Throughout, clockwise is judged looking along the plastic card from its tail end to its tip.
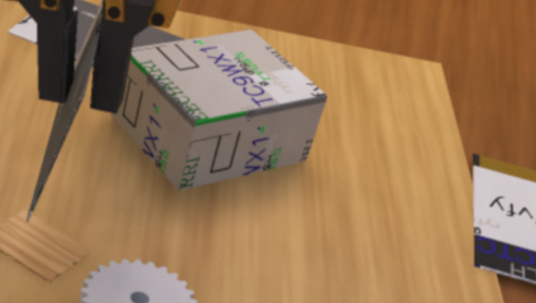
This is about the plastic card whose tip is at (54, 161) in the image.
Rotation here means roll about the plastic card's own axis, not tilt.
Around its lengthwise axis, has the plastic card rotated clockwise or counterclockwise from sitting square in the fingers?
counterclockwise
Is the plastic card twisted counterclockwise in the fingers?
yes
